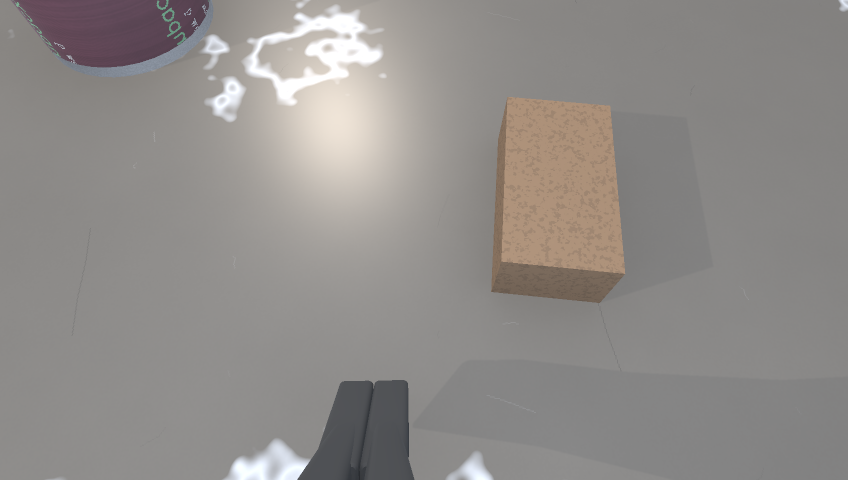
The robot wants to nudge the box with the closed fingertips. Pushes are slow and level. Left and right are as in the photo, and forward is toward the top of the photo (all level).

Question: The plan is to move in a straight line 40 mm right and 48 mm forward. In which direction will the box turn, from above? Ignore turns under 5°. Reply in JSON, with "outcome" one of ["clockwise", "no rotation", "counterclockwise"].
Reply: {"outcome": "no rotation"}
